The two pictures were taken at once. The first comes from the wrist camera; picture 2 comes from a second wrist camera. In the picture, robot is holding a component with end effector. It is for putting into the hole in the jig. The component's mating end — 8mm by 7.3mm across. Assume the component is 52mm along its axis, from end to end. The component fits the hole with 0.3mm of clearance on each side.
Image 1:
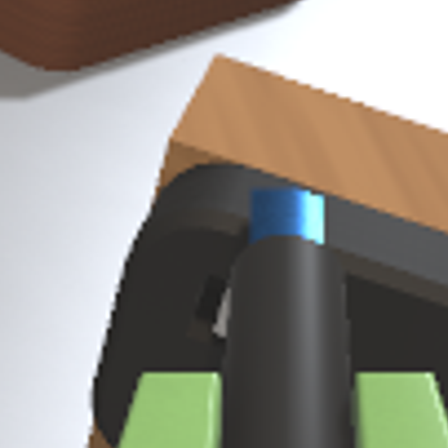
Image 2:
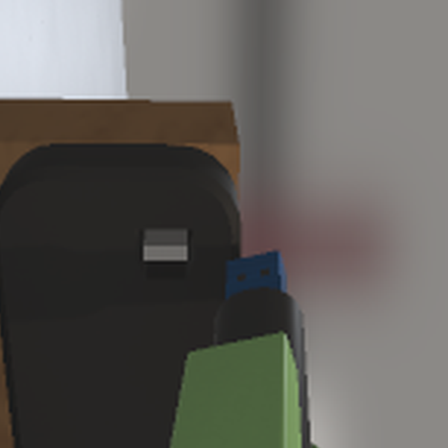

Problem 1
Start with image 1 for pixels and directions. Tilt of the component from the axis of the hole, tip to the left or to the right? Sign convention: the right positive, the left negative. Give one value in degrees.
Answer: -9.3

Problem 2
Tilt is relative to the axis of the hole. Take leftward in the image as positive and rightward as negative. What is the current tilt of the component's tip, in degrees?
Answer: 9.3°

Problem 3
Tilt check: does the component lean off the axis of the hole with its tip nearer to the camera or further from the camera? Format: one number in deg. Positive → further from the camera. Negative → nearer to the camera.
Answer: -3.5

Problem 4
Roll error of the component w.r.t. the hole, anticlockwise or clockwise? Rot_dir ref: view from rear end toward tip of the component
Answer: Anticlockwise

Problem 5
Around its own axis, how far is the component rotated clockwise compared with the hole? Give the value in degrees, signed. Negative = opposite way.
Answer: -16.4

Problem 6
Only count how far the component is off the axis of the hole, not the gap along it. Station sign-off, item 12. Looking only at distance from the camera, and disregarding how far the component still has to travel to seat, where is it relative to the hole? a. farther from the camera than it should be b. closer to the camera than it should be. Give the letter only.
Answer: b

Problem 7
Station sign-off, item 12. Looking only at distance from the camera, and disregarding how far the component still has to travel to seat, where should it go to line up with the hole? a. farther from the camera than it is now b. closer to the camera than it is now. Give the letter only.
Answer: a

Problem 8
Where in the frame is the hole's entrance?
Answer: (228, 315)

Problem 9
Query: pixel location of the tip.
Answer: (286, 219)

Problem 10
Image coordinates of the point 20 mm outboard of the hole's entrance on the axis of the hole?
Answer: (193, 414)

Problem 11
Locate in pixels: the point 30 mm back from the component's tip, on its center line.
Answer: (287, 399)

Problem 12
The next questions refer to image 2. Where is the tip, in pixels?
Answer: (259, 275)

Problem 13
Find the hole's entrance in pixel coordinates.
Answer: (165, 255)

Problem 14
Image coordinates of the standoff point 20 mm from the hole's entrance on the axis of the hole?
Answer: (162, 311)

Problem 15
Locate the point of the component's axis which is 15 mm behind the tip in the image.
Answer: (259, 332)

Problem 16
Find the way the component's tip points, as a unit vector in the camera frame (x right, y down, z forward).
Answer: [-0.02, -0.62, 0.79]

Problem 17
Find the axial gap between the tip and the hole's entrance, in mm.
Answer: 0.9 mm

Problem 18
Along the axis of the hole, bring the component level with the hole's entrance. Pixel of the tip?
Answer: (259, 272)

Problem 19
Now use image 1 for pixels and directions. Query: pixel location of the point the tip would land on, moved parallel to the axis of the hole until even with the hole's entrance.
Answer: (288, 216)
